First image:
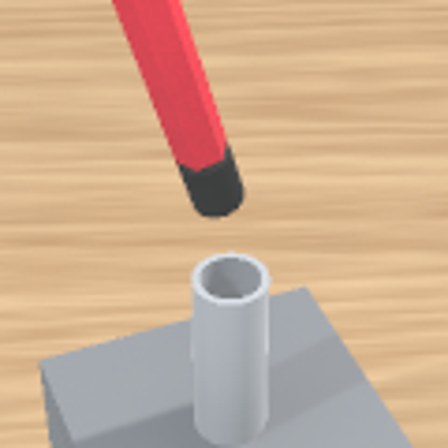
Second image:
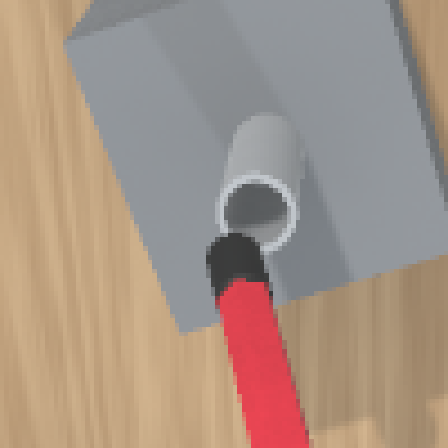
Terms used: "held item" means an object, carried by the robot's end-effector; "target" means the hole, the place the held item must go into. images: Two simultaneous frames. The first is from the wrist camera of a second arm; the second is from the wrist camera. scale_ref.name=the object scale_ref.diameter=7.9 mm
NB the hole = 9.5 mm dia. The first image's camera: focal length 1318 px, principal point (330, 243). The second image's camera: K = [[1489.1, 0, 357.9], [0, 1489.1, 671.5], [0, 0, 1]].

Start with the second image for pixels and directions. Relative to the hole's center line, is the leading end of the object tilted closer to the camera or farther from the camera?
Closer
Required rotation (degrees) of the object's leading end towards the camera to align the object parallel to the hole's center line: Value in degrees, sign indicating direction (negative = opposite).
-11.0
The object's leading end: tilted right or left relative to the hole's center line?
Left
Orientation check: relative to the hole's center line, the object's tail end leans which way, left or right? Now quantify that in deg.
14.3° right
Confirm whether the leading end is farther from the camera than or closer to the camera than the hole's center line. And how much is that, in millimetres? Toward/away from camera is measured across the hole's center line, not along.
2 mm farther
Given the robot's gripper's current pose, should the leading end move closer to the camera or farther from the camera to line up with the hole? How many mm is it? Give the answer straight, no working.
2 mm closer
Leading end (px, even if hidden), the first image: (219, 200)
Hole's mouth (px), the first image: (230, 278)
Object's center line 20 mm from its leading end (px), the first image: (186, 110)
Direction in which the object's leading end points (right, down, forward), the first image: [0.16, 0.59, 0.79]
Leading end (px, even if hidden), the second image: (233, 254)
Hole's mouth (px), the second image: (256, 214)
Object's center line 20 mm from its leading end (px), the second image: (254, 339)
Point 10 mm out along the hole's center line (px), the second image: (252, 237)
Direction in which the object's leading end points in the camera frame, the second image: [-0.20, -0.74, 0.64]
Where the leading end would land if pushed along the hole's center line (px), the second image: (239, 223)
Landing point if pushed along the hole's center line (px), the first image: (220, 267)
